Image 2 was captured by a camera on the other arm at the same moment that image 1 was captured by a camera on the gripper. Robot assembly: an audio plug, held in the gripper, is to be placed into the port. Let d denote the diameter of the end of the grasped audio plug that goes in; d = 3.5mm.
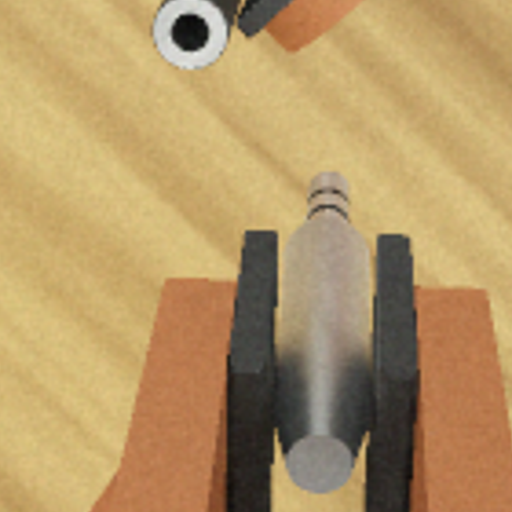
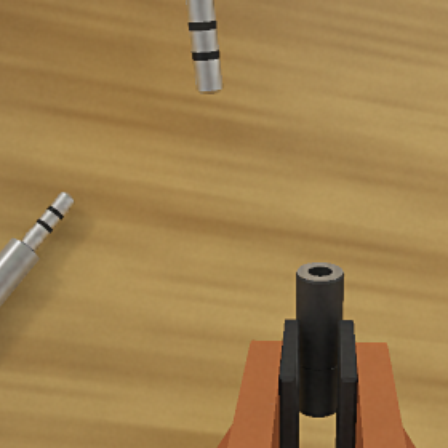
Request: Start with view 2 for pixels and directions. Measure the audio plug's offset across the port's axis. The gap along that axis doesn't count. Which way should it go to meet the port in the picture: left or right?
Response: Right
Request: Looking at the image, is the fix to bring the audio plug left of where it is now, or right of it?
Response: The fix is to bring it right.
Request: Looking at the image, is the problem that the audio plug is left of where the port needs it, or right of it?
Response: It's left of it.
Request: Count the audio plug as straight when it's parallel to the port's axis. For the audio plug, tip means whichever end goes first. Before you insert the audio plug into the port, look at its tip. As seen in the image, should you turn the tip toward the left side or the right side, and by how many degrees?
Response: The left side, 4.0 degrees
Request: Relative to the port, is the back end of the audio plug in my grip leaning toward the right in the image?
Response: No
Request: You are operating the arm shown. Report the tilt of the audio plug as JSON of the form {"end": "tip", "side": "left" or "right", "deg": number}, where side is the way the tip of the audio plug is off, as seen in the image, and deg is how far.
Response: {"end": "tip", "side": "right", "deg": 4.0}
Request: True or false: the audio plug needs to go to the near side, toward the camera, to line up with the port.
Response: False
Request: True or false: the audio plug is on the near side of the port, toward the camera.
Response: True
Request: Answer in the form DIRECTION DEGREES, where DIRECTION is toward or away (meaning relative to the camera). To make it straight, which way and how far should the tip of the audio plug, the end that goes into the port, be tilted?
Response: away 3.3
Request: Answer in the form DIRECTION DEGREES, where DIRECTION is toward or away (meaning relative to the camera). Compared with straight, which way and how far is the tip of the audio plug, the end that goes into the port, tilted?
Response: toward 3.3
